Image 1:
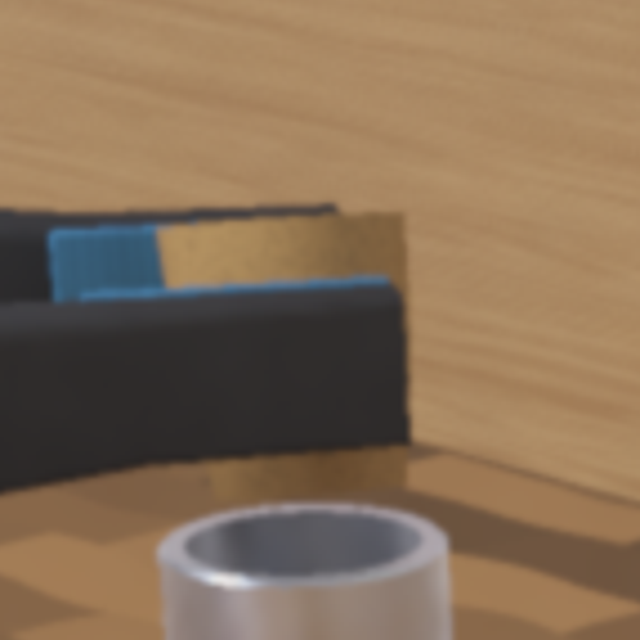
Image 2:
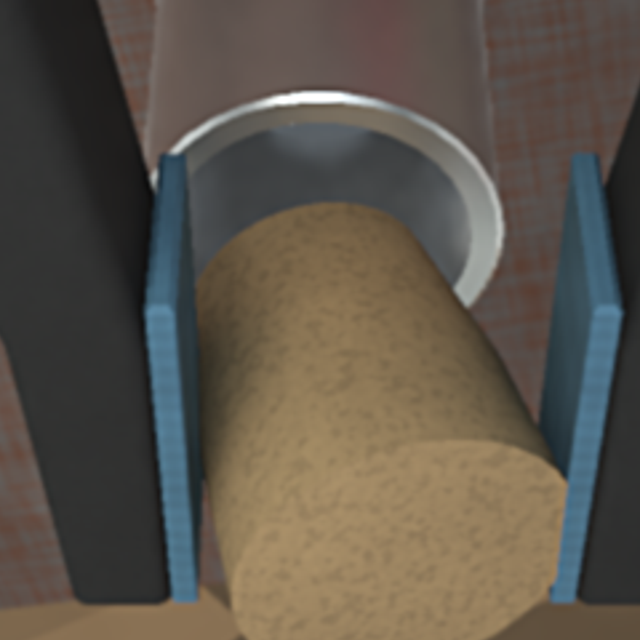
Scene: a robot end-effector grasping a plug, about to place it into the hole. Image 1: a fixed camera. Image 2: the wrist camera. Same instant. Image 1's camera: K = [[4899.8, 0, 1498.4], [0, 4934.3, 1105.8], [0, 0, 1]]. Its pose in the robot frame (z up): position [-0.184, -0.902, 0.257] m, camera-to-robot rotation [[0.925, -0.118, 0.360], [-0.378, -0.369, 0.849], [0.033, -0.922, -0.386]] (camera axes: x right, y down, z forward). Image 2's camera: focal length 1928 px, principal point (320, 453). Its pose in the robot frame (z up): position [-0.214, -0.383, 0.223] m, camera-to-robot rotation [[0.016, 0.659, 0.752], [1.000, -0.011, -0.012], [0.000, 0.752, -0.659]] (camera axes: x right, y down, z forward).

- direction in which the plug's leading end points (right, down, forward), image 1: [0.07, 0.98, 0.17]
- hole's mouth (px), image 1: (303, 542)
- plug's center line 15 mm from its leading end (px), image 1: (295, 349)
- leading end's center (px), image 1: (311, 492)
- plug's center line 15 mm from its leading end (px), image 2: (358, 431)
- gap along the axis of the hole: 5.6 mm
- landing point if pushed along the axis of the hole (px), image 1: (314, 543)

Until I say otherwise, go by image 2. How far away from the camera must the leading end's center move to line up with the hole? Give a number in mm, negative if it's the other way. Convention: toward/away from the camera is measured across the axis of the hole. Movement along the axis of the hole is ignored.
-1.0

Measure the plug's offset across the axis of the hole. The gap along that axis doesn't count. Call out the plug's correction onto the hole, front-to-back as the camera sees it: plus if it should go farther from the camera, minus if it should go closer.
-1.0 mm
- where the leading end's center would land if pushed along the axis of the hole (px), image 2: (310, 251)
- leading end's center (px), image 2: (310, 299)
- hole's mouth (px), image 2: (319, 242)

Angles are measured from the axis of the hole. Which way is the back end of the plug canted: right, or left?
It's canted right.

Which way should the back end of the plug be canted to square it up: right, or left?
It should be canted left.
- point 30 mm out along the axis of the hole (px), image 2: (319, 525)

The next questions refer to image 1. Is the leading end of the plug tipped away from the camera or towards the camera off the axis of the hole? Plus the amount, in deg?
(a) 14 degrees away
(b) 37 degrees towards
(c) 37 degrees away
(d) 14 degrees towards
d

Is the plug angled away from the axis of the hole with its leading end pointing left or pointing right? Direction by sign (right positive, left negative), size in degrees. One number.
3

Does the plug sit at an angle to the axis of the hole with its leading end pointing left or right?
right
